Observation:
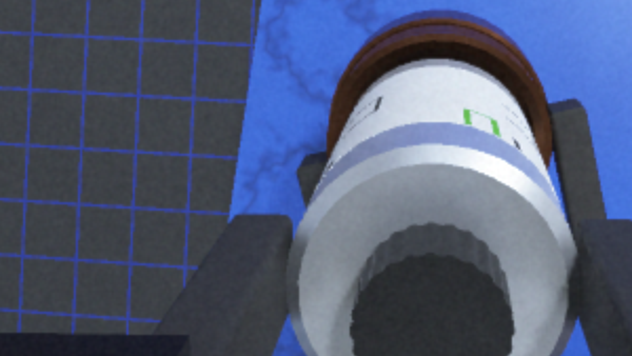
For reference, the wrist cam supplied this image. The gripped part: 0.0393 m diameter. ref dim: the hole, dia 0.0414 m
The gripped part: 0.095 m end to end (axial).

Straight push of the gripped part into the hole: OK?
Yes. It's lined up and straight, so push it straight in.
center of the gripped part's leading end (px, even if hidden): [437, 149]
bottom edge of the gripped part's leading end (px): [437, 229]
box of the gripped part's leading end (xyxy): [354, 67, 520, 228]
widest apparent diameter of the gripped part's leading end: 166 px
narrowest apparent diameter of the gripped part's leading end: 161 px
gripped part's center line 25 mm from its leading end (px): [436, 180]
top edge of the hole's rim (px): [439, 49]
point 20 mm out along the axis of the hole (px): [438, 168]
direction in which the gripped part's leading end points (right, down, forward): [0.01, -0.21, 0.98]
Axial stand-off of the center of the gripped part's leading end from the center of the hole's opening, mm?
Can't tell exactly when looking along the axis: roughly 0 to 17 mm. A look from the side would settle it.
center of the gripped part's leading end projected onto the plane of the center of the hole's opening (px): [437, 145]
